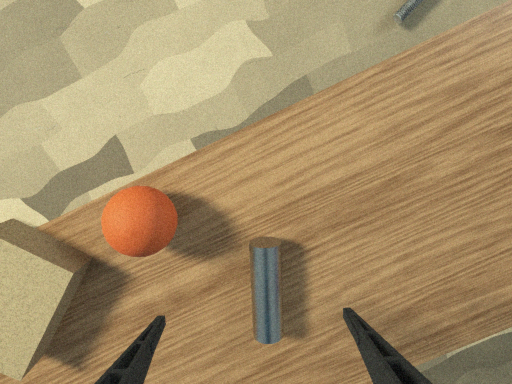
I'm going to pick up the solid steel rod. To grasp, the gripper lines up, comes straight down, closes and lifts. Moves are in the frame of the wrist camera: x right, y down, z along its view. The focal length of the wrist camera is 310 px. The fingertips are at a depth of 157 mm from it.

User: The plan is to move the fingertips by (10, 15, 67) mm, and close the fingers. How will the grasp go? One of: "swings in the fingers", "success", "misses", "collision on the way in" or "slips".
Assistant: misses

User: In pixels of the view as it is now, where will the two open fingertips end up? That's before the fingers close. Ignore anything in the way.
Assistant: (207, 301) and (331, 296)

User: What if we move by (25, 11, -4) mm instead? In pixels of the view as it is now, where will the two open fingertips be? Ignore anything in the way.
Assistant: (215, 345) and (395, 337)

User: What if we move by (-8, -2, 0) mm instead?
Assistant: (149, 316) and (326, 308)

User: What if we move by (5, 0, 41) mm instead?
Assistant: (192, 293) and (332, 287)

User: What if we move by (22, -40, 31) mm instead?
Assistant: (217, 232) and (364, 226)

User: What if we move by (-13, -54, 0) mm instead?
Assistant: (140, 213) and (317, 206)

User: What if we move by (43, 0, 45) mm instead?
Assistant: (252, 291) and (389, 285)

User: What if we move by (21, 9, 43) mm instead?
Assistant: (217, 305) and (356, 299)

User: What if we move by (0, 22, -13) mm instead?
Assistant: (157, 379) and (350, 370)
